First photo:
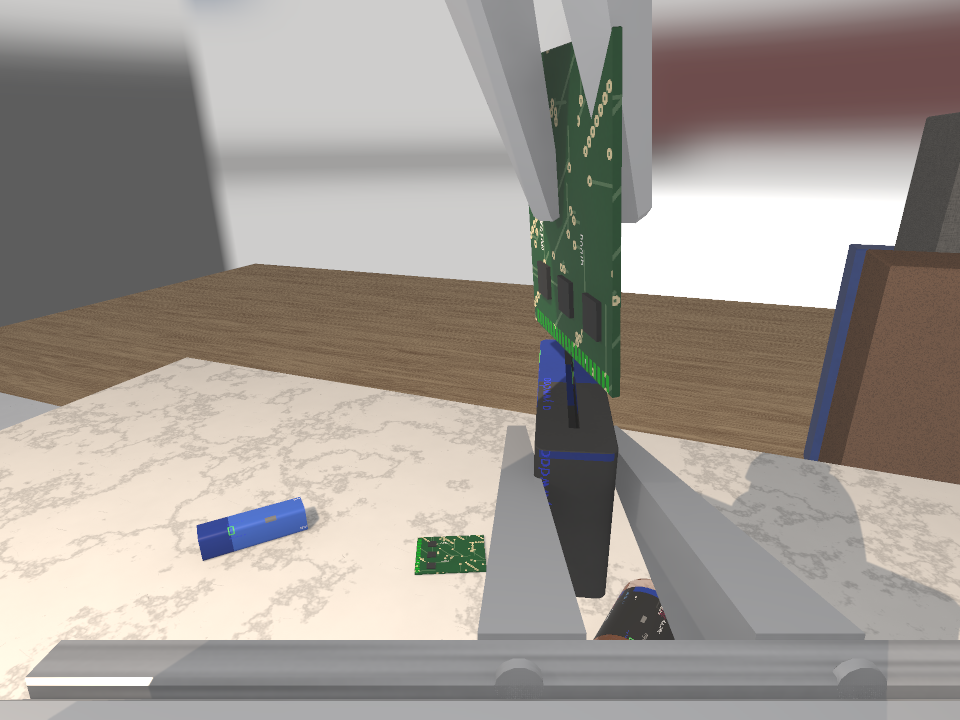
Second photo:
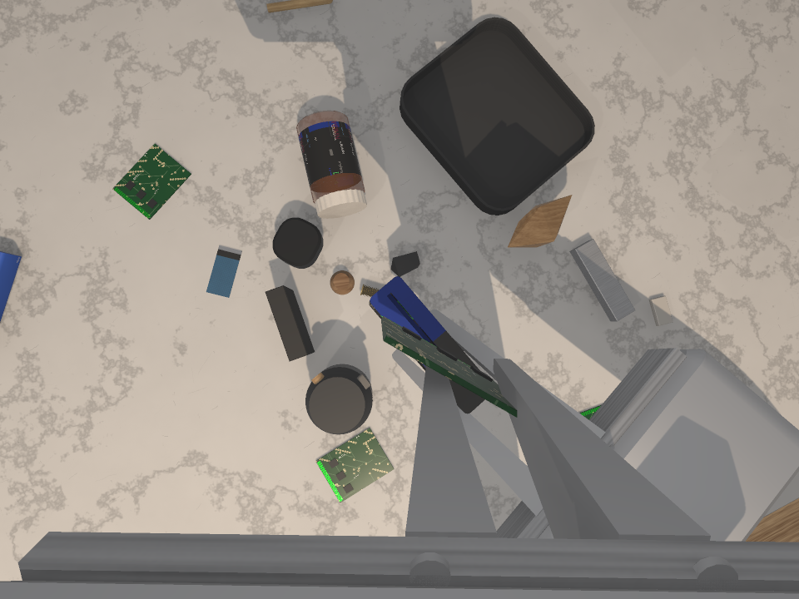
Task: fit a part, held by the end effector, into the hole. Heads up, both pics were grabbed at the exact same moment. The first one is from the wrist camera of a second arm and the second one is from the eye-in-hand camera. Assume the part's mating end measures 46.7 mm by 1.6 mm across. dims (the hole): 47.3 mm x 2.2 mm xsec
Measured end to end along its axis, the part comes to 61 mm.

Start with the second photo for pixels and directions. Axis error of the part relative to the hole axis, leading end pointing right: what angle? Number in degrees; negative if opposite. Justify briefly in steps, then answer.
Leading end at (436, 348)
50 mm back along its center line: (460, 376)
If it were straight, that would be at (465, 360)
The difference has a component of 5.4 px left
At about 3.7 px/mm, that's 5.4 / 3.7 = 1.5 mm
Its tail end leans asin(1.5 / 50) = 2° that way, so its leading end points right
Answer: 2
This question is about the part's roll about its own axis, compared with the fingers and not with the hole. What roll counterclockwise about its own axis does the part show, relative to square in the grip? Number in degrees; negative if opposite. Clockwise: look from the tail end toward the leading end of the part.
-30
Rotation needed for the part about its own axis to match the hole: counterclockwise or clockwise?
Clockwise
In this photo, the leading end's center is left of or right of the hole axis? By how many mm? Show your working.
Leading end at (436, 348), hole at (428, 340)
Gap along the axis ≈ 8.3 mm
Pushed straight in, it lands at (432, 347)
Its miss has a component of 4.7 px right
Scale that way ≈ 2.53 px/mm
Offset = 4.7 / 2.53 = 1.9 mm
Answer: Right, 1.9 mm
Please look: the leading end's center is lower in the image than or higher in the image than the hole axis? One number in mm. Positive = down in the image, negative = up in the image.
2.9
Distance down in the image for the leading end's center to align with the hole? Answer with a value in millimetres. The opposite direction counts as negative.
-2.9
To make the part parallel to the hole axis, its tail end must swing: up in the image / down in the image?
Up
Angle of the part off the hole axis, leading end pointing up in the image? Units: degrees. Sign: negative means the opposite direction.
5
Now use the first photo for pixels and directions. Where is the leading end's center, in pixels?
(570, 352)
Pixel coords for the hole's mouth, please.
(570, 379)
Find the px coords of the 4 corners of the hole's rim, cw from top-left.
(564, 344), (572, 344), (579, 428), (568, 428)
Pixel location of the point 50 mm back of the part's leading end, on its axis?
(562, 111)
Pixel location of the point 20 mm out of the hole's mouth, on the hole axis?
(574, 298)
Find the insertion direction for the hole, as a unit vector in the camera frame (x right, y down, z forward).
[0.01, 0.93, 0.38]
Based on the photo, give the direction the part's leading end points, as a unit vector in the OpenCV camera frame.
[0.10, 0.91, 0.41]
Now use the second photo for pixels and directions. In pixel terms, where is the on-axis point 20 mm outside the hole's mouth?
(436, 342)
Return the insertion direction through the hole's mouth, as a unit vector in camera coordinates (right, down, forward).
[-0.08, 0.04, 1.00]
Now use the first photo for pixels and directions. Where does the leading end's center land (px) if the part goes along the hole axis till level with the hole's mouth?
(569, 385)
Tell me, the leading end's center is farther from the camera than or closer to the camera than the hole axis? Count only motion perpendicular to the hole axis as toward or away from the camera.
Closer
